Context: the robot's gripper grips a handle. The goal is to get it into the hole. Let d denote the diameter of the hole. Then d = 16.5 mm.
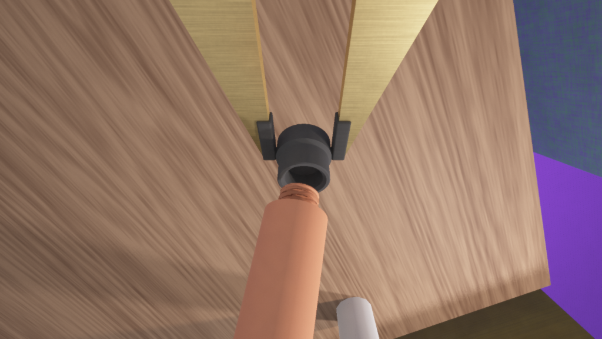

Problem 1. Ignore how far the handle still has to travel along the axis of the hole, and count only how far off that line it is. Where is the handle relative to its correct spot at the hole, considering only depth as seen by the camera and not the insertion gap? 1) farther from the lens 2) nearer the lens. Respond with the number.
2

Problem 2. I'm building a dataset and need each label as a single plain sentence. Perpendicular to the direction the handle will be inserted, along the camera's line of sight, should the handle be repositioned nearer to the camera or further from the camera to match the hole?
It should be repositioned further from the camera.

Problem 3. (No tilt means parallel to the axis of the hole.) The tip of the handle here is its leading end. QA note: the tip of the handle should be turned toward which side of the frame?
Left

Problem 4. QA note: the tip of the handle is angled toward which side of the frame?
Right

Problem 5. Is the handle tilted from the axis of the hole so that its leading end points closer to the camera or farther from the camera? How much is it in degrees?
Closer, 1.3 degrees

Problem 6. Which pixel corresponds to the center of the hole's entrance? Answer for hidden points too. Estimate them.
(303, 181)

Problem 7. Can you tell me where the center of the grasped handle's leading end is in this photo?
(299, 194)

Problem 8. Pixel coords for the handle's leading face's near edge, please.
(299, 183)

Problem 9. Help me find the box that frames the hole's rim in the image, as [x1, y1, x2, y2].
[284, 168, 323, 192]

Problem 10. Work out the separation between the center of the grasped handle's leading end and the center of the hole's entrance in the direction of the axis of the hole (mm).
8.6 mm

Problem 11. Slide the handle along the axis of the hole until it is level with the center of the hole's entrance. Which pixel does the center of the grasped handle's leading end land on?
(300, 177)
